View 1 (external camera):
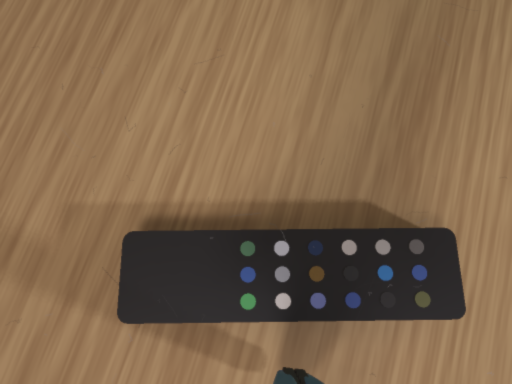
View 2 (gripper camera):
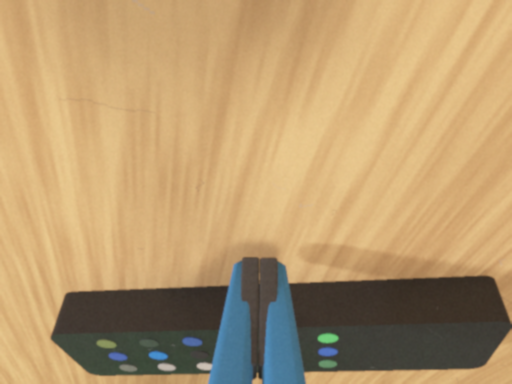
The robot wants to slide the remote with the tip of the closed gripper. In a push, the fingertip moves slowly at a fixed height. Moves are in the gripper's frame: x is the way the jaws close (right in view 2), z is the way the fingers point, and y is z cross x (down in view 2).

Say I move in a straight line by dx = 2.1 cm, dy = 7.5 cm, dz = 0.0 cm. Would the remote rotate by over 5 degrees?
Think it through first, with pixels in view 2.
The push goes from (259, 266) to (307, 360).
In view 2, it goes mostly down.
The center of mass is at (273, 330).
The push's line passes right of the center of mass.
Pushing down, right of the center of mass, turns it clockwise.
Answer: Yes.

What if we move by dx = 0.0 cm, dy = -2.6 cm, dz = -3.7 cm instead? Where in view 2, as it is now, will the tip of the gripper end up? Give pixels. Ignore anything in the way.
(257, 353)

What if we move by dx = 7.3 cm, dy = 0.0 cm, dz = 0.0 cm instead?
(499, 271)
